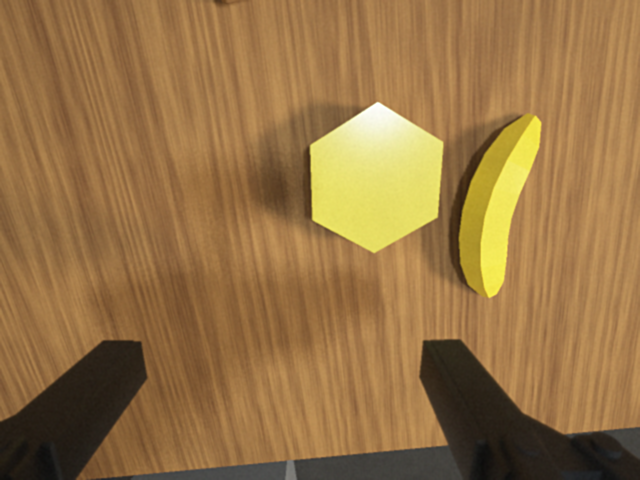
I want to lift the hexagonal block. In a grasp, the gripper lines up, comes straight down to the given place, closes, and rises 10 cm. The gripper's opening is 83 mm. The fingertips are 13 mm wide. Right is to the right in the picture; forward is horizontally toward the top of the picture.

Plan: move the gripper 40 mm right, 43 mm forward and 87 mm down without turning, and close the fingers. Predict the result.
It's held firmly, and lifts cleanly.
